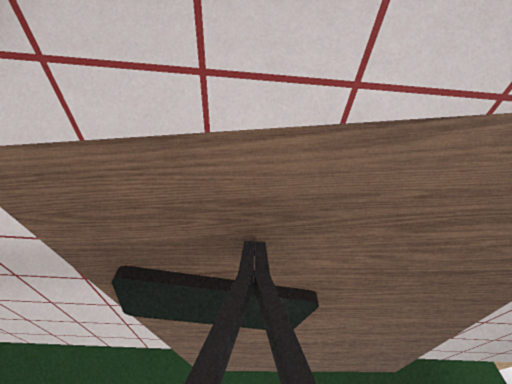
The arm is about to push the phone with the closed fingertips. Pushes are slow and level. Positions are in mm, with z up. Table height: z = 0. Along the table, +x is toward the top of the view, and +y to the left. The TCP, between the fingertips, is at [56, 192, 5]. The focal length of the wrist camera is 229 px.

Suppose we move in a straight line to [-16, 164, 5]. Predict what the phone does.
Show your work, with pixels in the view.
The push goes from [254, 250] to [290, 302].
In the view, it goes mostly down.
The center of mass is at [217, 304].
The push's line passes right of the center of mass.
Pushing down, right of the center of mass, turns it clockwise.
Answer: It slides, and turns clockwise by about 15° (seen from above).

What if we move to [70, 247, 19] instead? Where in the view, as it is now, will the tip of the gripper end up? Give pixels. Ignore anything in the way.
[138, 257]
